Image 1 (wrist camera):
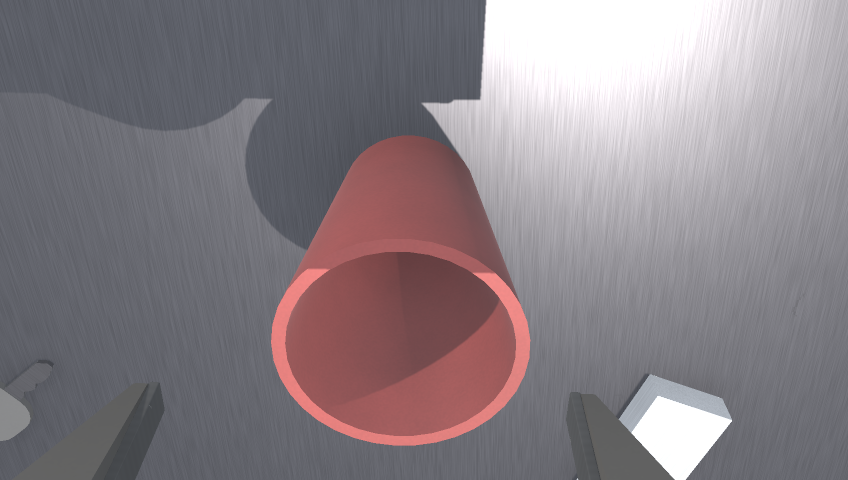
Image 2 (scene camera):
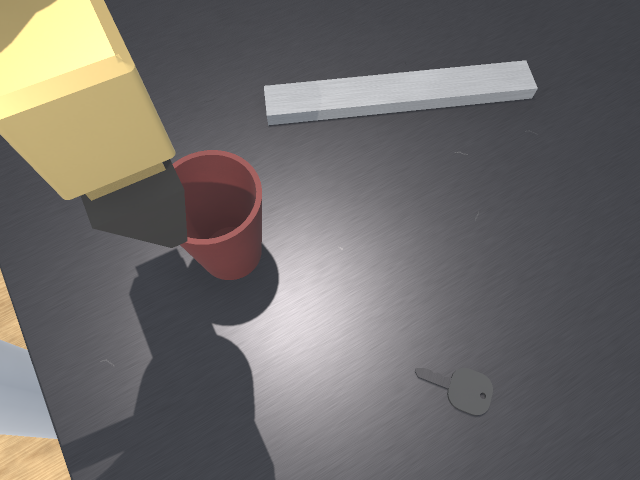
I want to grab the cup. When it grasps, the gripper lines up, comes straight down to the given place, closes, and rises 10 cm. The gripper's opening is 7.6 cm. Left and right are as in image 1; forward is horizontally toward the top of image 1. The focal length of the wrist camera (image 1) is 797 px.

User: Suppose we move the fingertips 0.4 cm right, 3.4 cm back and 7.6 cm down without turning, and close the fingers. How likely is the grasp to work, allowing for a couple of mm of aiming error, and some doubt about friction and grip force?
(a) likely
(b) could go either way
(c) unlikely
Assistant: a
